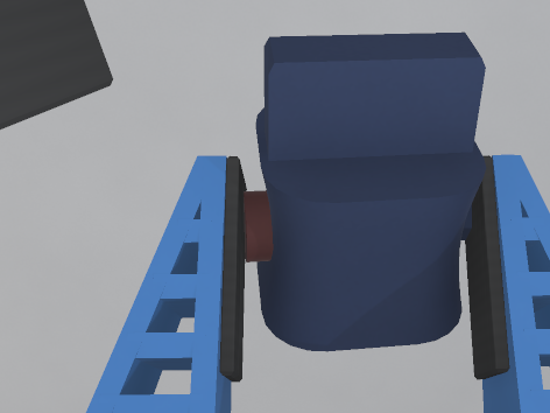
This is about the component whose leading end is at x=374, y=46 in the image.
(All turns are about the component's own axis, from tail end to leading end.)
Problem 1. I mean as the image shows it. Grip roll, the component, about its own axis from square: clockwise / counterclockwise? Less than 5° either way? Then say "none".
counterclockwise
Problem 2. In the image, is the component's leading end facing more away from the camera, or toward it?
toward
